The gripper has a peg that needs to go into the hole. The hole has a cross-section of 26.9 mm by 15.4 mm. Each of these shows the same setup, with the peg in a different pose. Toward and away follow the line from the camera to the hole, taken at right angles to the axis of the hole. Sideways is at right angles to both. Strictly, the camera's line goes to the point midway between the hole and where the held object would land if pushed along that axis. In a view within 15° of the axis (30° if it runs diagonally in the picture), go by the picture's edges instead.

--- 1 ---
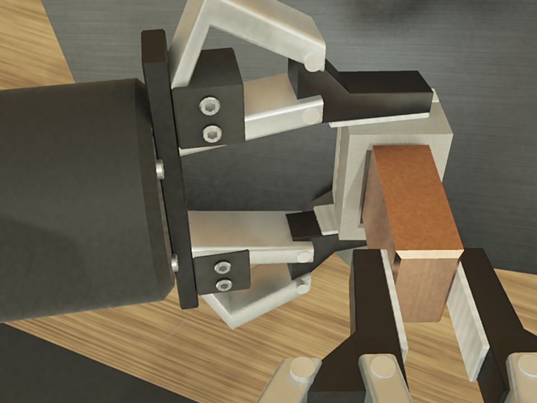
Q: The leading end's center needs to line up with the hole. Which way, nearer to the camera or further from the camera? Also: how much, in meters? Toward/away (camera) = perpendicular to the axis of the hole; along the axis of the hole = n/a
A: further, 0.0046 m
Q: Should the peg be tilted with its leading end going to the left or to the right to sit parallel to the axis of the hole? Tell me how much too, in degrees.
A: left, 1°
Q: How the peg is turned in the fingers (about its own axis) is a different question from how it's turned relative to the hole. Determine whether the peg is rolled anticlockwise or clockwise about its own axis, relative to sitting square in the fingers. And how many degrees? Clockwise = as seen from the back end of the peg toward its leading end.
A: 0°
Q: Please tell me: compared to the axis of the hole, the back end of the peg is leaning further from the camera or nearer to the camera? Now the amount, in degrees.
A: further, 2°
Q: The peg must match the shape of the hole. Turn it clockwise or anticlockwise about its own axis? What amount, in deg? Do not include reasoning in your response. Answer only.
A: 0°
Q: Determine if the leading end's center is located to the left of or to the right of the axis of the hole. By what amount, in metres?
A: right, 0.0011 m
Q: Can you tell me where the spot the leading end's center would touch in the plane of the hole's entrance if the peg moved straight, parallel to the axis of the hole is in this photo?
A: (392, 178)
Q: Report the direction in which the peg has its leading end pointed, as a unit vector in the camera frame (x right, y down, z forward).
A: [-0.01, -0.69, 0.72]
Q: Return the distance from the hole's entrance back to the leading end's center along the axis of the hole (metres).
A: 0.0007 m

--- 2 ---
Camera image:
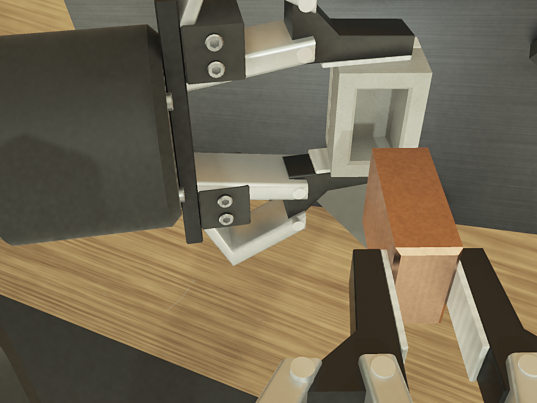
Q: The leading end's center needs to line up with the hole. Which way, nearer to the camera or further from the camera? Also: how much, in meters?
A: 0.0000 m
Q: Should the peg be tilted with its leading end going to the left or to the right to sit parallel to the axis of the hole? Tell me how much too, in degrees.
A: 0°
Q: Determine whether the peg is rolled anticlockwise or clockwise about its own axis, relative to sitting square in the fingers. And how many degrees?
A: 0°
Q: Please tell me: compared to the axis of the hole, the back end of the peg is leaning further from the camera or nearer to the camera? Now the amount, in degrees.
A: 0°
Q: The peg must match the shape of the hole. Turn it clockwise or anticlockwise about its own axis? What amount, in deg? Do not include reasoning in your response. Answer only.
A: 0°
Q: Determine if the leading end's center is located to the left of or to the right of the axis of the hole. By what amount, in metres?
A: 0.0000 m
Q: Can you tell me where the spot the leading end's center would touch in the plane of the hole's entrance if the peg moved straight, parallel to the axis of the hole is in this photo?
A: (378, 128)
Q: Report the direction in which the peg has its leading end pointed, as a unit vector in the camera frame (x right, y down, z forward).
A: [-0.01, -0.66, 0.75]
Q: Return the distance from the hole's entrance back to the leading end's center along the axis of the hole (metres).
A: 0.0271 m

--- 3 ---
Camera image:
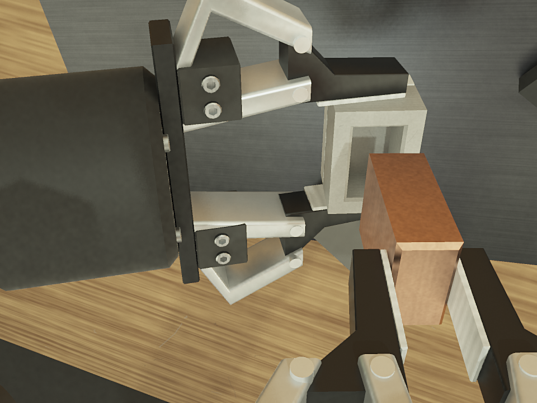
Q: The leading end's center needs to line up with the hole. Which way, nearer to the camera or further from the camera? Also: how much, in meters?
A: further, 0.0051 m
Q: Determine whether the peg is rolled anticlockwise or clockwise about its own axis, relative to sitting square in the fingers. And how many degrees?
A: clockwise, 1°
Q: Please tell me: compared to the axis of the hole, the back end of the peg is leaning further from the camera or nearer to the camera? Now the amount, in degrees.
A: nearer, 2°
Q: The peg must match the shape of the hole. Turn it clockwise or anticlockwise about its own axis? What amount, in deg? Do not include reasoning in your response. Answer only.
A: anticlockwise, 1°
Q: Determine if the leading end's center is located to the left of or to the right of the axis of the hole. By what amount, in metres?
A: right, 0.0019 m
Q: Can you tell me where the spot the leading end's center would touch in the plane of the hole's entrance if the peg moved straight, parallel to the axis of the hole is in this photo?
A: (376, 150)
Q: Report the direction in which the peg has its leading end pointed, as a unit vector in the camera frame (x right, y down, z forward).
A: [-0.03, -0.59, 0.80]
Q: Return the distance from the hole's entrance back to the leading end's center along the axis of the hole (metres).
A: 0.0204 m

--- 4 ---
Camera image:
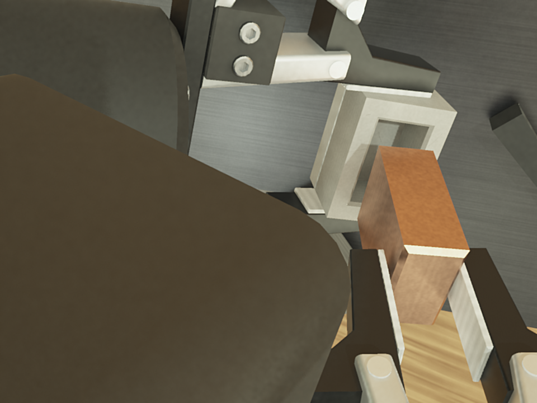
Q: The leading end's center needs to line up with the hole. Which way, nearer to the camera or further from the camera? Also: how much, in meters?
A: nearer, 0.0009 m
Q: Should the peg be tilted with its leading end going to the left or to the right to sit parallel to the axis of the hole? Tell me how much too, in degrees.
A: left, 11°
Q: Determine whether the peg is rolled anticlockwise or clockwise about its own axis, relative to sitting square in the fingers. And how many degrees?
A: clockwise, 7°
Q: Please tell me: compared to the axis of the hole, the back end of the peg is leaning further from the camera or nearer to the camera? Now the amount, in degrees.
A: further, 2°
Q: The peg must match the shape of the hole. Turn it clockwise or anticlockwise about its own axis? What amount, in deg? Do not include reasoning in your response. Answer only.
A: clockwise, 7°
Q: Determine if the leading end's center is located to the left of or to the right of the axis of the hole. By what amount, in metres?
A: left, 0.0018 m
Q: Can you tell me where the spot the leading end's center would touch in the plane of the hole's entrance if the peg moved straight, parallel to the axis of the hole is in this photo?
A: (385, 172)
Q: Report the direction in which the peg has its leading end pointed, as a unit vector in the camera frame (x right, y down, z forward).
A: [-0.01, -0.66, 0.75]
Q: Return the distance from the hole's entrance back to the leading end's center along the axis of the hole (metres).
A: 0.0061 m
